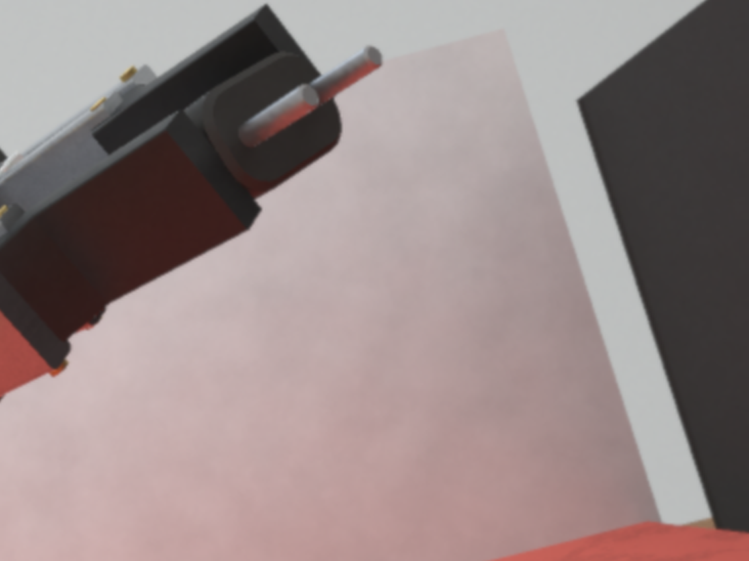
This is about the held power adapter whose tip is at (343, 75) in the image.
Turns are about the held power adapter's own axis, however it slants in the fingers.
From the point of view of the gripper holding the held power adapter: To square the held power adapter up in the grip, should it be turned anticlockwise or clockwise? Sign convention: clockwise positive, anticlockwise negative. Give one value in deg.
14

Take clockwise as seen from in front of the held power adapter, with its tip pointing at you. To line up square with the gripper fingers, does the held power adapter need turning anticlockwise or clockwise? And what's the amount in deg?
anticlockwise, 14 degrees

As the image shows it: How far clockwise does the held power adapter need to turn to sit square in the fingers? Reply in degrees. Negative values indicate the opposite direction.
-14
